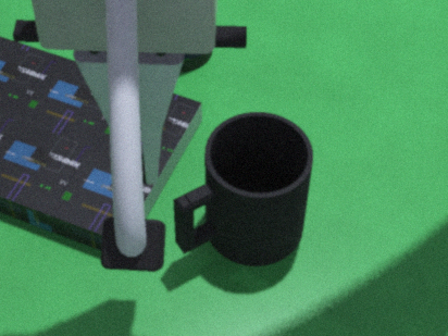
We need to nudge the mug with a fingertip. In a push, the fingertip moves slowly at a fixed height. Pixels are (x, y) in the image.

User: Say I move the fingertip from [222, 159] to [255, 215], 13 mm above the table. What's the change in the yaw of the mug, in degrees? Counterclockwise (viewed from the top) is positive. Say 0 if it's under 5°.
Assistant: -35
